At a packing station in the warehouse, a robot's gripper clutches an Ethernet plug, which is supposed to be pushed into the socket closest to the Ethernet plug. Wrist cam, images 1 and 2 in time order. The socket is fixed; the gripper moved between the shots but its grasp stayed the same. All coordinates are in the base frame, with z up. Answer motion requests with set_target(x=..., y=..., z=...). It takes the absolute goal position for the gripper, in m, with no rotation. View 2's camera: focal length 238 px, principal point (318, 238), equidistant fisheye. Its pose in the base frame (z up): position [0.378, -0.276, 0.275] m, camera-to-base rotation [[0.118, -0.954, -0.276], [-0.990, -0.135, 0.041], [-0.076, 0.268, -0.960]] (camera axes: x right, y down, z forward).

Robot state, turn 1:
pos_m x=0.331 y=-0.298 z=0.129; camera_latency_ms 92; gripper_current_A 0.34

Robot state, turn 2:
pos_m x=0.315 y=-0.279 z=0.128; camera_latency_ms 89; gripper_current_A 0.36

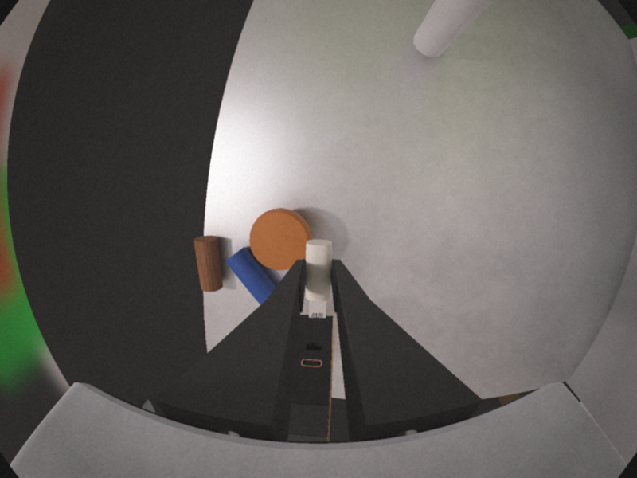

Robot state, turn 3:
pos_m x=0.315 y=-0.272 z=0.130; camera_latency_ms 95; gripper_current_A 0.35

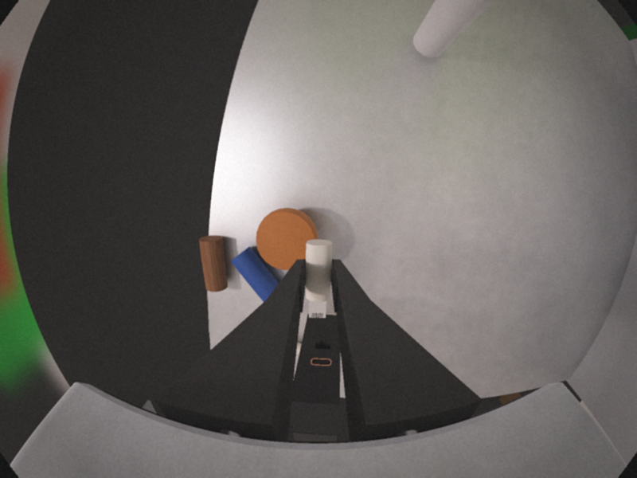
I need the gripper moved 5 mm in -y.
set_target(x=0.315, y=-0.277, z=0.130)

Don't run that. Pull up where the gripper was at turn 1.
x=0.331 y=-0.298 z=0.129
